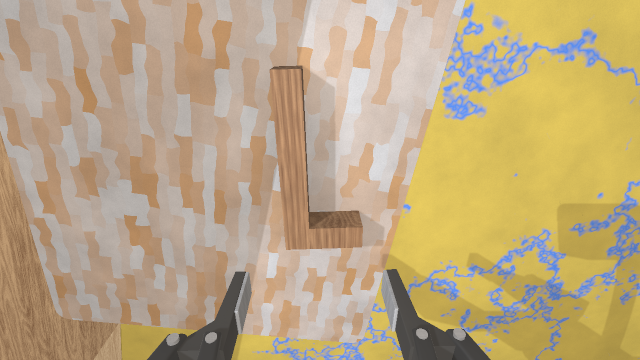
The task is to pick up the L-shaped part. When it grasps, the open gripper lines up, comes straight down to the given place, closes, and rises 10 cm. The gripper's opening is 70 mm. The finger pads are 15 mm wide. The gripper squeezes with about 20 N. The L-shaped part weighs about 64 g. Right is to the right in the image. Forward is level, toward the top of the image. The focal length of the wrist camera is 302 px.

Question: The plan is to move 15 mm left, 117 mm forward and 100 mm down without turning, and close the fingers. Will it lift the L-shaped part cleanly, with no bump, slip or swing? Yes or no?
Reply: No

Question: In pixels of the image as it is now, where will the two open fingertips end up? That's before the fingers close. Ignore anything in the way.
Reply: (239, 39) and (344, 38)

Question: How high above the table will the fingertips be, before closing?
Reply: 14 mm
